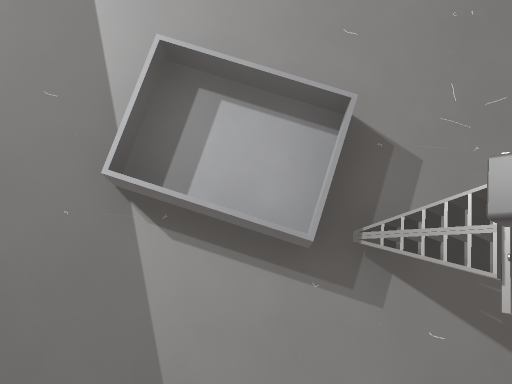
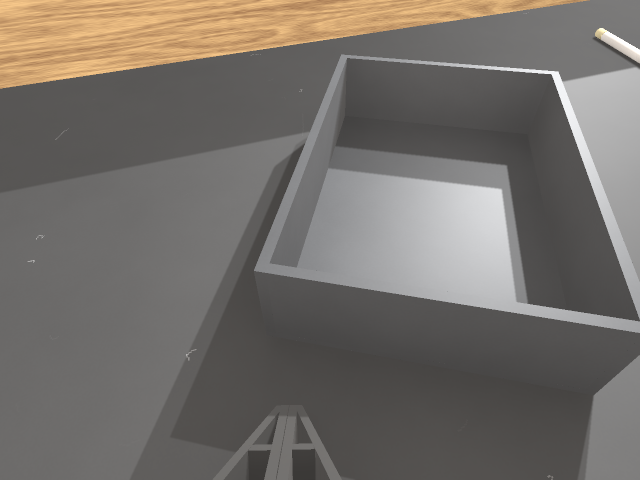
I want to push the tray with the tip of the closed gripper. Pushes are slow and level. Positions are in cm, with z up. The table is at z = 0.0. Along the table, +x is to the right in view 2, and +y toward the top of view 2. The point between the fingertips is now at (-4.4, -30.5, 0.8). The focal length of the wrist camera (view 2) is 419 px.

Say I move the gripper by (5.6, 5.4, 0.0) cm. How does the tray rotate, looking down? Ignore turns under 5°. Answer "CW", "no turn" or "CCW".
CCW

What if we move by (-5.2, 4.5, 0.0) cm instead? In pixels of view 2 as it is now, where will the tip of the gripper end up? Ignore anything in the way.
(162, 305)

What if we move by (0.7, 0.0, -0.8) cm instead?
(314, 434)

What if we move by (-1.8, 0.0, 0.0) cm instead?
(232, 426)
